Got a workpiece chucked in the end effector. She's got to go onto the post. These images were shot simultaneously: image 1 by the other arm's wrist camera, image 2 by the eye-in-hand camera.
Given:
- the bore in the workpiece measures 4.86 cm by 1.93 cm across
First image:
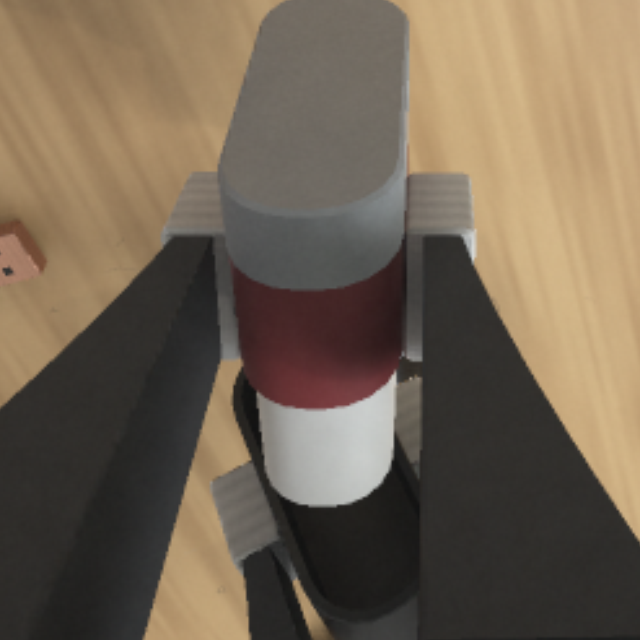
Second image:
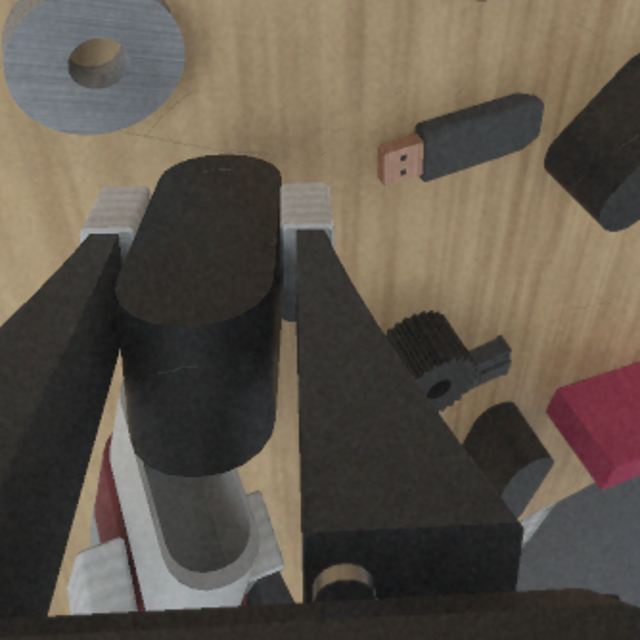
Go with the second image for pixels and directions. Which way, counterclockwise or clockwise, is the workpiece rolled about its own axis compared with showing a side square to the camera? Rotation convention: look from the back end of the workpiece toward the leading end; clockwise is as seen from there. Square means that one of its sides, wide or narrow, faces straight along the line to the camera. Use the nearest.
clockwise

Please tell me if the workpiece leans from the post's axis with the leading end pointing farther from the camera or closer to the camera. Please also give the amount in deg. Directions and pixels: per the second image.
closer, 8 degrees

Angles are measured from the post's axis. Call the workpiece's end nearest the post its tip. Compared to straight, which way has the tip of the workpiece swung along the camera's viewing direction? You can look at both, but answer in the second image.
Toward the camera

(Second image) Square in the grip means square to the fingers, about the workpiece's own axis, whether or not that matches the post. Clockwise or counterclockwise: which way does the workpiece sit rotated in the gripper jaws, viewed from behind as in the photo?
Clockwise

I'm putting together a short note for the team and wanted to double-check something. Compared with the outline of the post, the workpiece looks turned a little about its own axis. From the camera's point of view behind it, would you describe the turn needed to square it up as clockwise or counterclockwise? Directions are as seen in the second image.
Counterclockwise

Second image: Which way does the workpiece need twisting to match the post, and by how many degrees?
Counterclockwise, 27°

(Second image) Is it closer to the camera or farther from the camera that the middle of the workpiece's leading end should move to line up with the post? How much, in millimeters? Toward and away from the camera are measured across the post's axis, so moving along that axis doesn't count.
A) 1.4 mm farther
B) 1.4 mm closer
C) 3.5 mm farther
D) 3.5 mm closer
D

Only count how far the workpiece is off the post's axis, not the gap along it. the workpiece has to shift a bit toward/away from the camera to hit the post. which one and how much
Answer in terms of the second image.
toward, 3.5 mm

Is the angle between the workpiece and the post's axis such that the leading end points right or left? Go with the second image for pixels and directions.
right

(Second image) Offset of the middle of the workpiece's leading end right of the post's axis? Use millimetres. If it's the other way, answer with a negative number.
0.9
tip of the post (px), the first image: (338, 365)
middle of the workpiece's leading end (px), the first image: (329, 459)
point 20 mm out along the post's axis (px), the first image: (342, 452)
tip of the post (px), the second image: (185, 458)
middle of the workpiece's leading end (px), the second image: (215, 353)
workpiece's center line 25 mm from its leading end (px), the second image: (209, 231)
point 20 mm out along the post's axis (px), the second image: (201, 389)
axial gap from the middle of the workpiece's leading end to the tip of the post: 25.3 mm
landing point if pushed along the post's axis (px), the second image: (194, 442)
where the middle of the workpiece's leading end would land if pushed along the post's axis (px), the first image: (323, 351)
